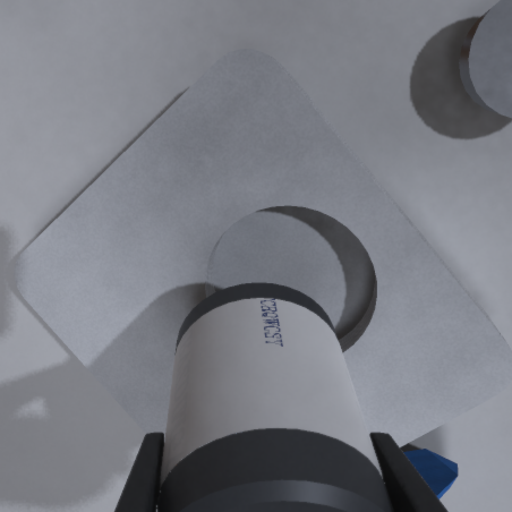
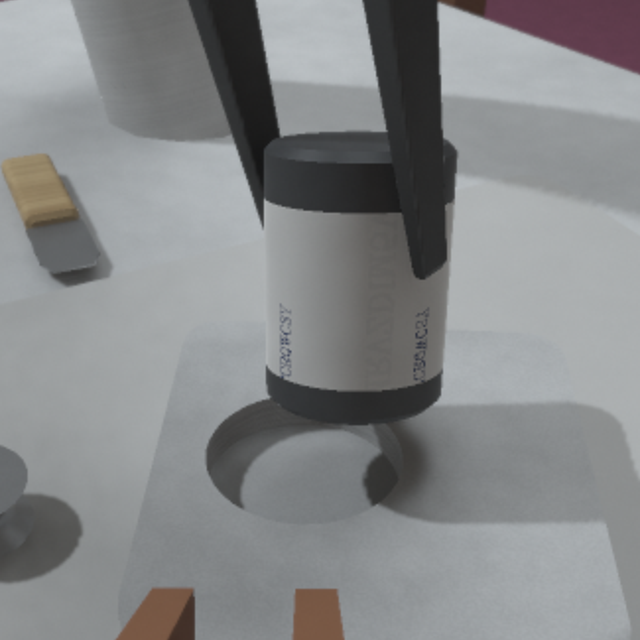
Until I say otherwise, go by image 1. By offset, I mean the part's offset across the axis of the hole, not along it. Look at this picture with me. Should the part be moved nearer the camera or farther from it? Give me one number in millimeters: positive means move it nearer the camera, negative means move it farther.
+11.3 mm
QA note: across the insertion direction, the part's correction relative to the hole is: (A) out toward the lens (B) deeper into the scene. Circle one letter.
A
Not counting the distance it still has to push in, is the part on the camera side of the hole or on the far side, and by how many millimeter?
On the far side, 11.3 mm.
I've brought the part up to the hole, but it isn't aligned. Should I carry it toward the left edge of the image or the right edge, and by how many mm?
The right edge, 4.2 mm
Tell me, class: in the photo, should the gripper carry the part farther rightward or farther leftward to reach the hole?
It should carry it farther rightward.
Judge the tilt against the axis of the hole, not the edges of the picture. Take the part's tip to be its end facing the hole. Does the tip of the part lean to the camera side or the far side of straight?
It leans to the camera side, by 9°.
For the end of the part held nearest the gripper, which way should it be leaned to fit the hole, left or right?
left
